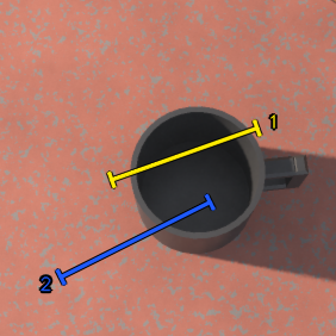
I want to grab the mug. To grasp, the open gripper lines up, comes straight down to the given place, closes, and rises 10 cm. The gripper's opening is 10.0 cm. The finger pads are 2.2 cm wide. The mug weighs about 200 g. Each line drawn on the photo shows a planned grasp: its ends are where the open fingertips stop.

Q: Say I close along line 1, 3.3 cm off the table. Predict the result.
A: It's held firmly, and lifts cleanly.
